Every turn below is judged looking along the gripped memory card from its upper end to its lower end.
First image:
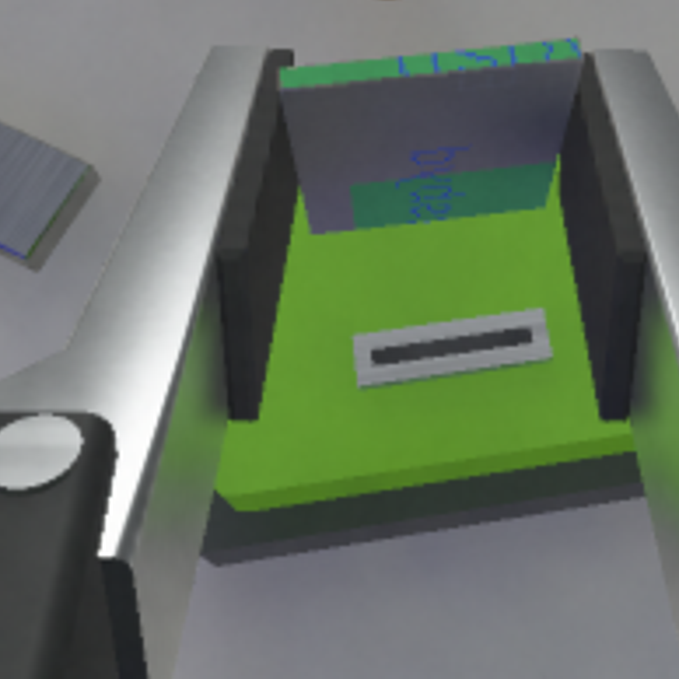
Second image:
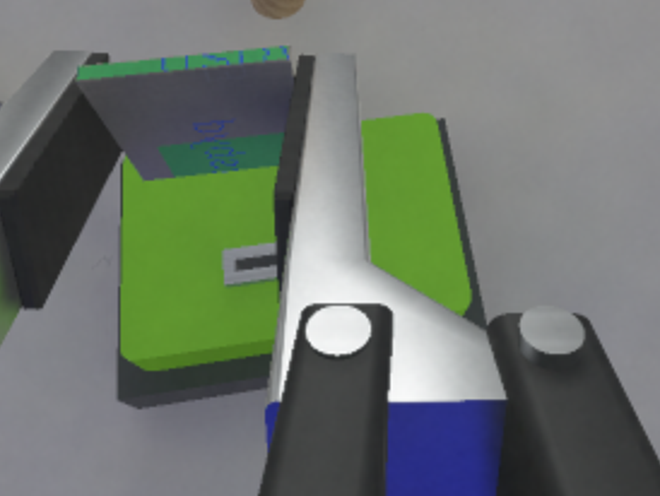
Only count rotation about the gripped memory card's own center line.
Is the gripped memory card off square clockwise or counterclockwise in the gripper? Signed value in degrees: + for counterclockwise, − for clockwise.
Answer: 7
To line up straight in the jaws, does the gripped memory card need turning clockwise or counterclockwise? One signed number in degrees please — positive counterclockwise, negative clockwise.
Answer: -7
